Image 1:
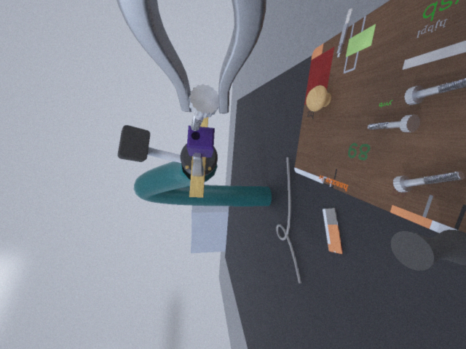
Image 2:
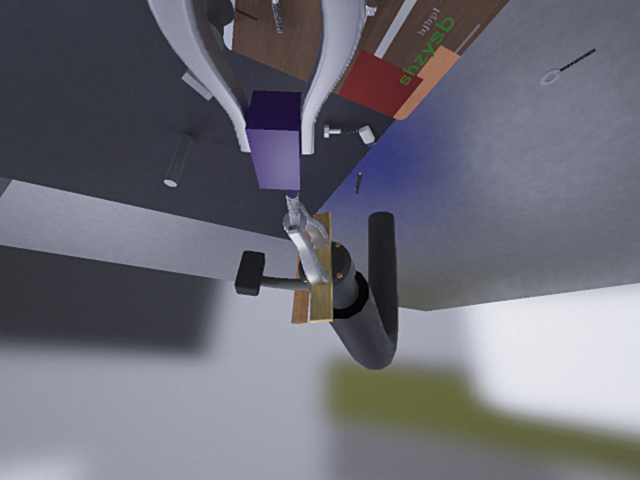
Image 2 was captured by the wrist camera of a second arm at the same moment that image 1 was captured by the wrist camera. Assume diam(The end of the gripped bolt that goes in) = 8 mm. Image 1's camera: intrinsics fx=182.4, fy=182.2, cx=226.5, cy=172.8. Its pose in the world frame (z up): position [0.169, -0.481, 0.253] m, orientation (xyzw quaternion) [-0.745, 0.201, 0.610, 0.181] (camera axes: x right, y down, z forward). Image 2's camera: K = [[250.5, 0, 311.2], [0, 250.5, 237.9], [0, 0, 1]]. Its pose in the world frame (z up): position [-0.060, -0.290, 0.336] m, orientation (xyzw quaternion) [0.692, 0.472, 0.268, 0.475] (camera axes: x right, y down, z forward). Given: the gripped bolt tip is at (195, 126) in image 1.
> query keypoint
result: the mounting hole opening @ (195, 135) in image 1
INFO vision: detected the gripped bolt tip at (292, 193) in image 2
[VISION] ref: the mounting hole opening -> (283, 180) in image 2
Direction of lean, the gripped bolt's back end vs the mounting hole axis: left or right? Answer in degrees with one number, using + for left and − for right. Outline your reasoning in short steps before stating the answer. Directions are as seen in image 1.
Tip at (195, 126)
50 mm back along its center line: (204, 100)
If it were straight, that would be at (192, 97)
The difference has a component of 12.1 px right
At about 1.61 px/mm, that's 12.1 / 1.61 = 7.5 mm
Its back end leans asin(7.5 / 50) = 9° that way, so its tip points left
Final answer: -9
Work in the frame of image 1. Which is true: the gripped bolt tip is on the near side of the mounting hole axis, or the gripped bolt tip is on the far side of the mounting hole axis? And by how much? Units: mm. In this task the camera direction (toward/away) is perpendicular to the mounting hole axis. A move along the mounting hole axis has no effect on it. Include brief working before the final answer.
Image 1: tip at (195, 126), mounting hole at (195, 135)
Image 2: tip at (292, 193), mounting hole at (283, 180)
Let g be the gap along the axis, d the offset away from image 1's camera, and s the offset to the right in image 1
s ≈ 0.2 mm
In image 1 it looks 7.8 mm out along the axis: 0.3 g + 0.95 d = 7.8
In image 2 it looks 8.1 mm out along the axis: 0.64 g + 0.25 d - 0.72 s = 8.1
Solving: g = 11.0 mm, d = 4.7 mm
Final answer: Far side, 4.7 mm
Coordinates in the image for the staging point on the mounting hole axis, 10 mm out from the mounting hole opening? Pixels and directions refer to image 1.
(195, 132)
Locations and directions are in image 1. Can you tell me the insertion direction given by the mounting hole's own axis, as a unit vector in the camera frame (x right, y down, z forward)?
[-0.14, 0.11, 0.98]
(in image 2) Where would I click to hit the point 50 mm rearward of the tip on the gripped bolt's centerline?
(295, 223)
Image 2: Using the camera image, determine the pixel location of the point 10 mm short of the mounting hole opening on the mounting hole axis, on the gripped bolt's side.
(284, 191)
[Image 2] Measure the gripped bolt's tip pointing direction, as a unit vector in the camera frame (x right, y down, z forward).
[0.02, -0.31, -0.95]
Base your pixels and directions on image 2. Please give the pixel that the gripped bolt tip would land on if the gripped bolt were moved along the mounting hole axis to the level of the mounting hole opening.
(291, 181)
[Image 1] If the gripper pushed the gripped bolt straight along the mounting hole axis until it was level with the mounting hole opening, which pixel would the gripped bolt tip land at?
(195, 130)
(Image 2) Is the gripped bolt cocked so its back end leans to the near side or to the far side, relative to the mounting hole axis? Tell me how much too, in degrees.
Far side, 9°
